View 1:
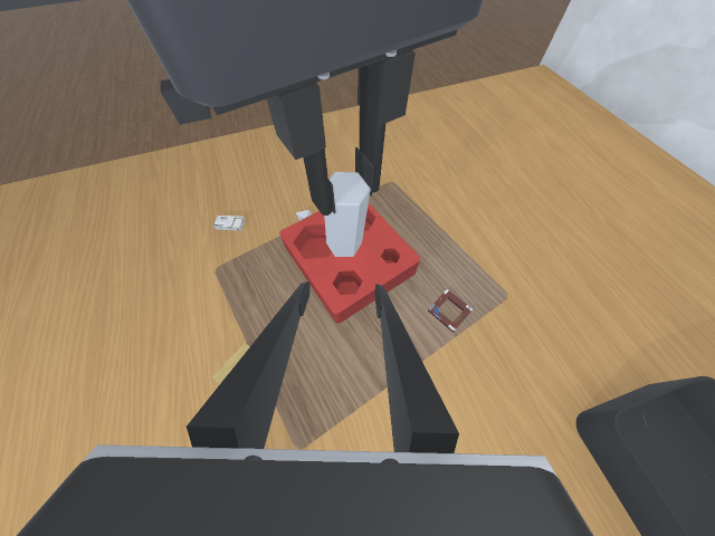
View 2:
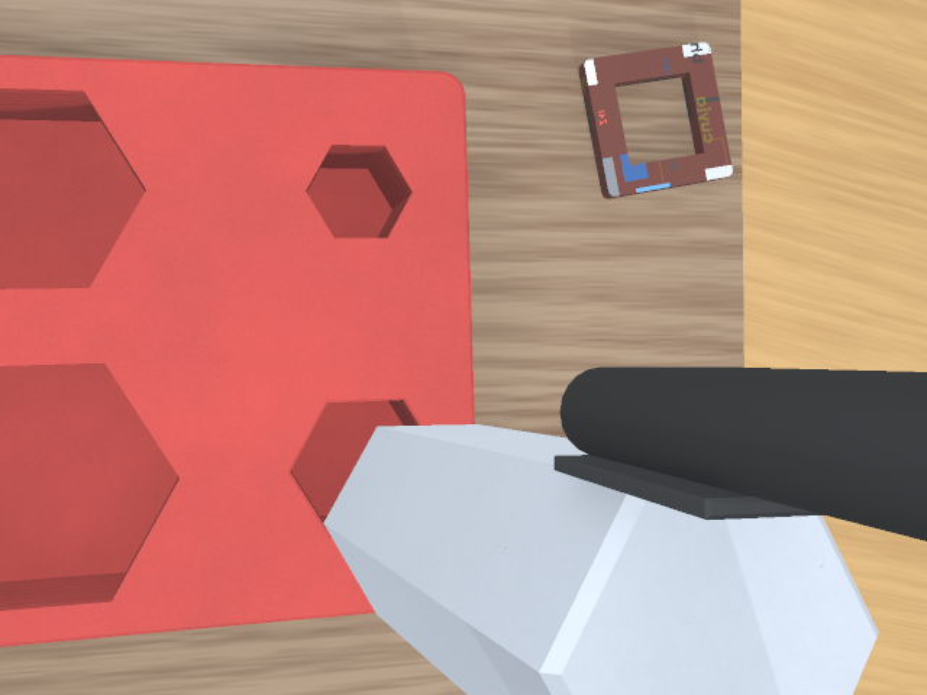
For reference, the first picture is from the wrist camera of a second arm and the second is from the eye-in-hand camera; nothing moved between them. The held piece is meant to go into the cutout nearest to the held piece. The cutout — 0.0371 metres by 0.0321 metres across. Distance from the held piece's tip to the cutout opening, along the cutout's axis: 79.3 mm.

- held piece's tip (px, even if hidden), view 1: (344, 243)
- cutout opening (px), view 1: (347, 282)
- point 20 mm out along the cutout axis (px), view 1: (346, 274)
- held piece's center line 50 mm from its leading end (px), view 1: (345, 214)
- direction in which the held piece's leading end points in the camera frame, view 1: [-0.07, 0.41, 0.91]
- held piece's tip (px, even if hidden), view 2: (425, 516)
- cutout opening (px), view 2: (367, 467)
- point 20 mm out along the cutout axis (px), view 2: (380, 477)
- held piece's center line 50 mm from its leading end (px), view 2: (560, 577)
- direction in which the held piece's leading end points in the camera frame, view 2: [-0.35, 0.02, 0.94]
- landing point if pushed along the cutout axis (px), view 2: (362, 463)
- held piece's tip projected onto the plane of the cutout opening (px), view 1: (347, 280)
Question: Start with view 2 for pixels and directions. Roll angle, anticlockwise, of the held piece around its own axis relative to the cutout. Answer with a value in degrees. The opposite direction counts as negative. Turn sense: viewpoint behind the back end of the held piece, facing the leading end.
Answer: -2
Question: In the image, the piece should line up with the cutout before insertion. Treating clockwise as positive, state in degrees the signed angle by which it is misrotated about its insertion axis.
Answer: +2°
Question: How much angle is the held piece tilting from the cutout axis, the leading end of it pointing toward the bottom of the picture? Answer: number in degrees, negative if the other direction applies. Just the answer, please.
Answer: 1
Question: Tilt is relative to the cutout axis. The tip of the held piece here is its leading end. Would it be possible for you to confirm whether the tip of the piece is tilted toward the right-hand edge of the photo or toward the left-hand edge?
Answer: It is tilted toward the left-hand edge.
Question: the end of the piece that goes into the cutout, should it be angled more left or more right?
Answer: right
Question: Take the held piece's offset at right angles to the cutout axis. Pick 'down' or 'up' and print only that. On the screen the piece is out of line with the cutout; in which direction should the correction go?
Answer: down
